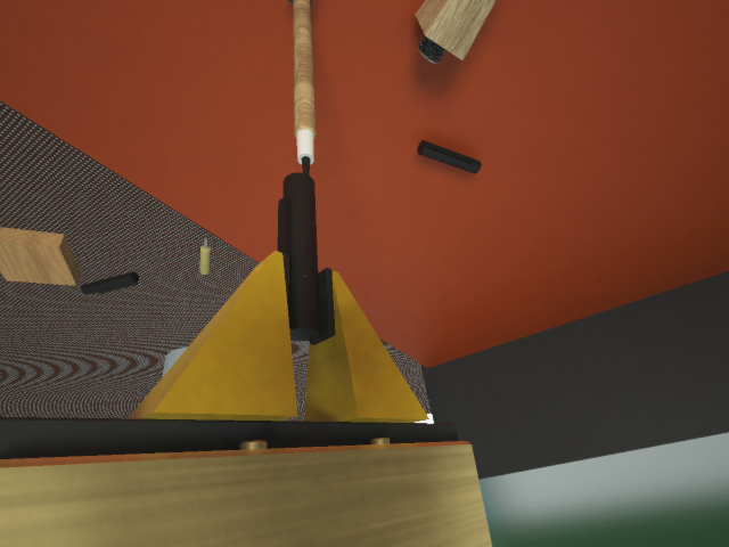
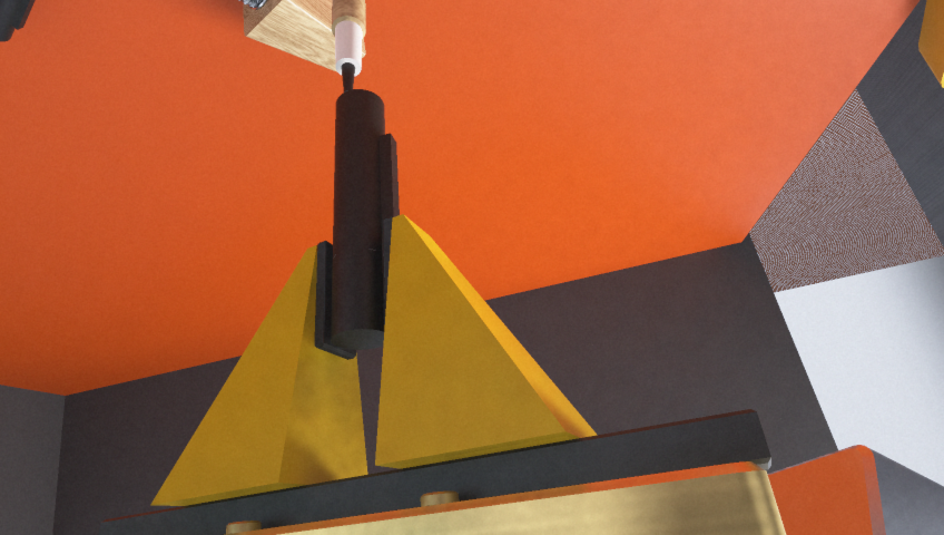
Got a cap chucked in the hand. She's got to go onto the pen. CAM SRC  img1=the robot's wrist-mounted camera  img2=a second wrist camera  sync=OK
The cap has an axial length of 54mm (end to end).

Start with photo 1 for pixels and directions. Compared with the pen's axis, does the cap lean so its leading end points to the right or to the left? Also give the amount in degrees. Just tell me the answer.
0 degrees
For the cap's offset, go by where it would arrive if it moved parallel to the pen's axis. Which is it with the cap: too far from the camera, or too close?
Too close to the camera, 2.0 mm.
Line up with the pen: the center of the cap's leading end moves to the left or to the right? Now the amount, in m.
Right, 0.0025 m
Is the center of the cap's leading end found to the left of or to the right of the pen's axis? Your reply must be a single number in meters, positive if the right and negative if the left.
-0.0025
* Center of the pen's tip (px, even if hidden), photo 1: x=306, y=176
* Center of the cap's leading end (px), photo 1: x=299, y=183
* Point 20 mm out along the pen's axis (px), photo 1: x=307, y=222
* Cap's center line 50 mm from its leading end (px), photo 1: x=301, y=320
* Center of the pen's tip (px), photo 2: x=348, y=93
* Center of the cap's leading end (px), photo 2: x=360, y=105
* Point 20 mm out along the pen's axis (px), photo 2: x=347, y=165
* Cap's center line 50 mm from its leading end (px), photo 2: x=361, y=317
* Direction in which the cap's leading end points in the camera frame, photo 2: [-0.09, -0.89, 0.45]
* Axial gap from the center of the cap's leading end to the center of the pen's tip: 0.0050 m
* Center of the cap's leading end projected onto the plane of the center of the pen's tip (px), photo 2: x=360, y=88
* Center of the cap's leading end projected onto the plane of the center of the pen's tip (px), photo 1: x=298, y=171
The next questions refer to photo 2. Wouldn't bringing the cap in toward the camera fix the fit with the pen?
No
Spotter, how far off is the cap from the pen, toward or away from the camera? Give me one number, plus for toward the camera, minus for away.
+1.8 mm
